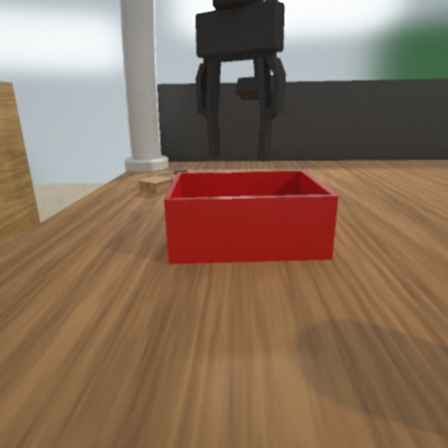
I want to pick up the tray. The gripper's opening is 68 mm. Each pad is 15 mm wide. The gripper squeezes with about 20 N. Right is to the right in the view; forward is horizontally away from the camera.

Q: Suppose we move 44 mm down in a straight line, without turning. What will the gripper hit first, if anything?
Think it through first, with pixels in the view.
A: Path of the gripper's tip: (238, 158) to (238, 190)
Height above the table: 56 mm to 12 mm
Nothing is in the way.
Answer: Nothing
